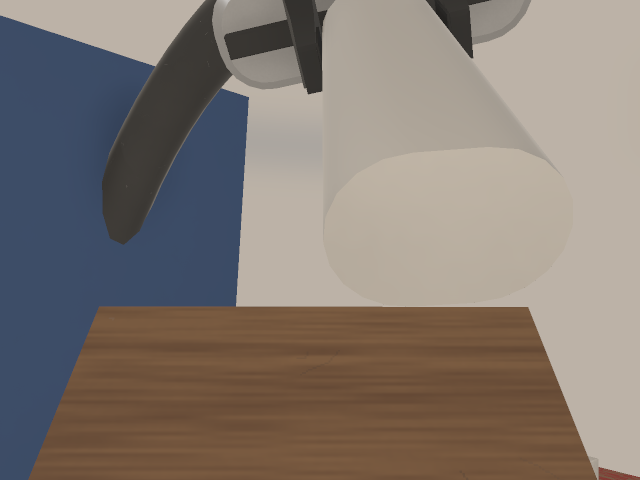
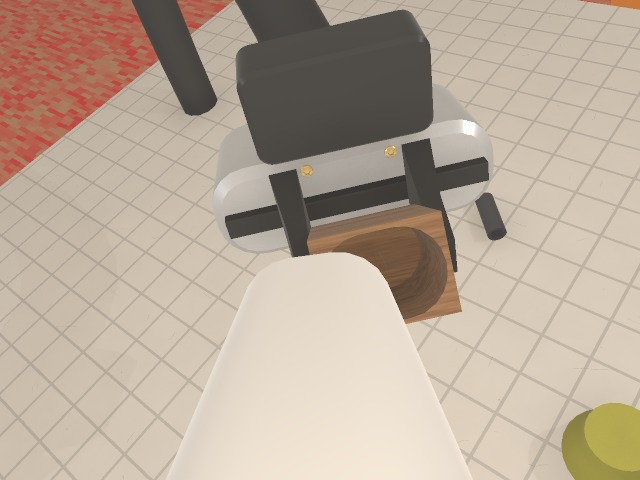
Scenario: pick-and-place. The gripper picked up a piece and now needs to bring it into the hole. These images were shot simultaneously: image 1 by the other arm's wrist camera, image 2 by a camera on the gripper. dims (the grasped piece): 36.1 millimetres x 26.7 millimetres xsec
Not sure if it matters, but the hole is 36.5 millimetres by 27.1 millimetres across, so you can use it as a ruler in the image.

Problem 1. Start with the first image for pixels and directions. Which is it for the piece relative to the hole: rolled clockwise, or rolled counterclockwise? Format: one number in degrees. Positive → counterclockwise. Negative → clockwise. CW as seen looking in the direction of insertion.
-5.2
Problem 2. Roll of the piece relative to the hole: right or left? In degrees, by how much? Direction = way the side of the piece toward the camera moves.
left, 5.2 degrees
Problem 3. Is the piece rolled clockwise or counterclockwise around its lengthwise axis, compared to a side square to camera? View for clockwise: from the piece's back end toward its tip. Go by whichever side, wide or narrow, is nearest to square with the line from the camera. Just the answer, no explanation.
counterclockwise
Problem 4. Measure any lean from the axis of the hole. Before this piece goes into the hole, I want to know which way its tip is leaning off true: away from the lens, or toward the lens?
Toward the lens
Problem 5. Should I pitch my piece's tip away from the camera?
Yes.
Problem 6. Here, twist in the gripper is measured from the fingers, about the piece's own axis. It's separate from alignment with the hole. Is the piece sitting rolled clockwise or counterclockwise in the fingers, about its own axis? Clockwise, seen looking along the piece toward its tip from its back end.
counterclockwise
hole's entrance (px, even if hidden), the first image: x=314, y=403
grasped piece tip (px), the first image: x=446, y=234
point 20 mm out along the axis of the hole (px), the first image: x=314, y=277
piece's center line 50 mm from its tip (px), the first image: x=404, y=110
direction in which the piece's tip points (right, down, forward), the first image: [0.00, 0.55, -0.84]
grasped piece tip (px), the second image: x=317, y=308
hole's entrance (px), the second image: x=384, y=276
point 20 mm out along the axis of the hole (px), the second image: x=392, y=289
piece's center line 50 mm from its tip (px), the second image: x=317, y=411
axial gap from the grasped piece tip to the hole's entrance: 28.1 mm
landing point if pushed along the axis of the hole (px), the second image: x=318, y=287
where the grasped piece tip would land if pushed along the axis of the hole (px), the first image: x=493, y=396
